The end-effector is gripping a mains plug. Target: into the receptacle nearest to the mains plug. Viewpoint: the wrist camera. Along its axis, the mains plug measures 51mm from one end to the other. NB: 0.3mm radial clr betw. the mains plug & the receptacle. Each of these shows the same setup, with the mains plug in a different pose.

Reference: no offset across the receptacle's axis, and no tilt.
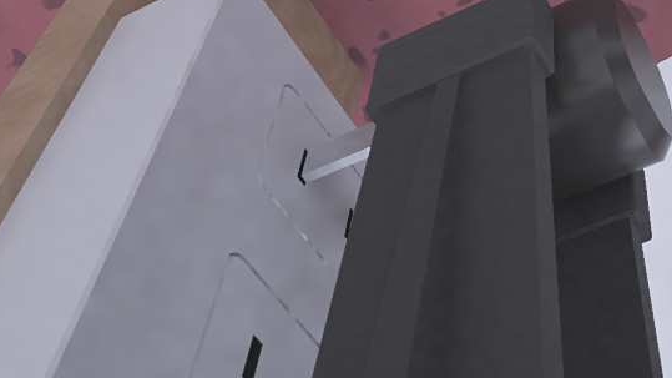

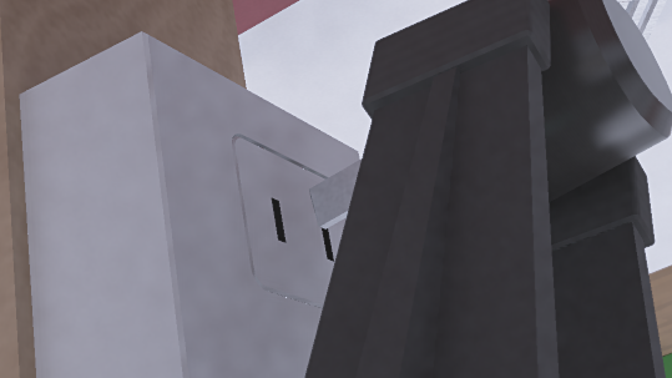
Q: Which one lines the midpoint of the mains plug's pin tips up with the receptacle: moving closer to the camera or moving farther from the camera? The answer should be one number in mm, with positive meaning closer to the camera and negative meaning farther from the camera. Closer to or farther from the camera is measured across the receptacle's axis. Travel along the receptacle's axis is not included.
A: +2
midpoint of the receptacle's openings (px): [303, 230]
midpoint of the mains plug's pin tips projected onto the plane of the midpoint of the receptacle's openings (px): [310, 233]

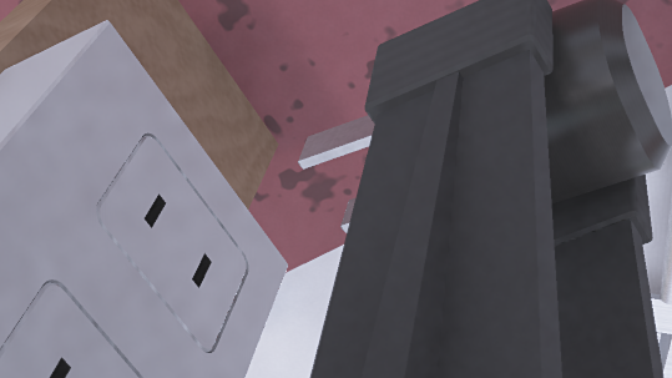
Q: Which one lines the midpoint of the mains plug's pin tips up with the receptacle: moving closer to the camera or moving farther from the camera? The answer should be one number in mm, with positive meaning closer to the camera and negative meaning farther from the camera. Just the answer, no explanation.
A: -2
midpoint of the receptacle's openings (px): [179, 241]
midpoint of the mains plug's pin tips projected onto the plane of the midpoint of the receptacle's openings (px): [175, 247]
